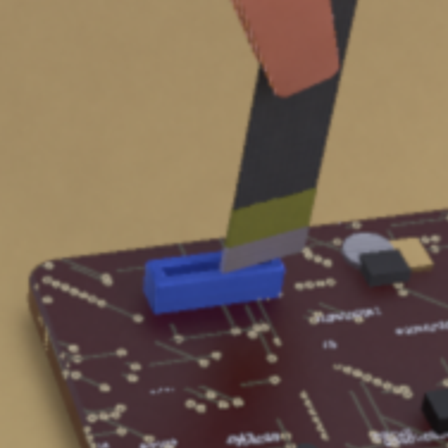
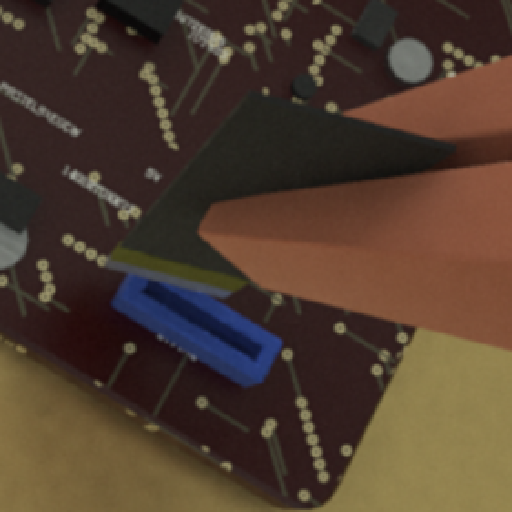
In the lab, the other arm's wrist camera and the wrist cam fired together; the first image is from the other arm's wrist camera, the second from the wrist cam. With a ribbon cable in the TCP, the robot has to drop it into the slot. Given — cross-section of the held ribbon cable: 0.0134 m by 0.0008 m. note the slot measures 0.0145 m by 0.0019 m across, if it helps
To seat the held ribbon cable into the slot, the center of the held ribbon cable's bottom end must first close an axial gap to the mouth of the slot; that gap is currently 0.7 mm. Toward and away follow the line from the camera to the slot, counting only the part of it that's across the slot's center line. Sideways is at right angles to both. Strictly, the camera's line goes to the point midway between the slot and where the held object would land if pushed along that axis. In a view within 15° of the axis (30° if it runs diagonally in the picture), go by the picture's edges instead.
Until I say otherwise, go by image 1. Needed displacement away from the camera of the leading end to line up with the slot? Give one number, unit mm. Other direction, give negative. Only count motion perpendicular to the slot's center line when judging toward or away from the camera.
-1
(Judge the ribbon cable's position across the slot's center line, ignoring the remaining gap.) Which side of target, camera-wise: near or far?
Far.
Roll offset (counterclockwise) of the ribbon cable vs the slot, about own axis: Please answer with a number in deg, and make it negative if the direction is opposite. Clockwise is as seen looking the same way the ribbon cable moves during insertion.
+16.2
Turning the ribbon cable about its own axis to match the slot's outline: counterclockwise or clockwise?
Clockwise
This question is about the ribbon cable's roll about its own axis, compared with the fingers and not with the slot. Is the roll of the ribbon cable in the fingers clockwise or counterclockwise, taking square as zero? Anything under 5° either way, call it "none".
Counterclockwise
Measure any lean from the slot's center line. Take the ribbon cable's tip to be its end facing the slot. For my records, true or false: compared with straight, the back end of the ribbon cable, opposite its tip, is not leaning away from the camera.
False
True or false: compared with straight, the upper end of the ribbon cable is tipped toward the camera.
False
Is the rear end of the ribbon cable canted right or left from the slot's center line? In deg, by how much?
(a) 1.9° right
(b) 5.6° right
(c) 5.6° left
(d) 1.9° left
a
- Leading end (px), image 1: (262,260)
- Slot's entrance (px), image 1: (215,263)
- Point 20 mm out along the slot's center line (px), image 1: (233,141)
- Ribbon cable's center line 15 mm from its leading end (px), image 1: (281,165)
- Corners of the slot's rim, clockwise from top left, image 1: (161,265), (264,252), (269,261), (166,275)
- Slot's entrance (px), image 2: (204,319)
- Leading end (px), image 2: (164,279)
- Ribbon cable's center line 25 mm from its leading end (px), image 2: (223,229)
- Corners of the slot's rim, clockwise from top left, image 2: (151,277), (264,346), (256,361), (142,291)
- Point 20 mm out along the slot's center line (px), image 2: (274,284)
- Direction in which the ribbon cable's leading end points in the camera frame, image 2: [-0.06, 0.16, 0.99]
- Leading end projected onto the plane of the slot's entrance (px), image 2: (162,280)
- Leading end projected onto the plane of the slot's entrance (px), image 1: (261,264)
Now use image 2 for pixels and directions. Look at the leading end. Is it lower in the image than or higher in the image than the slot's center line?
Higher
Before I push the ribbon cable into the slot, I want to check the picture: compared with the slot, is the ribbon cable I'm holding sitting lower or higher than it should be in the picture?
higher
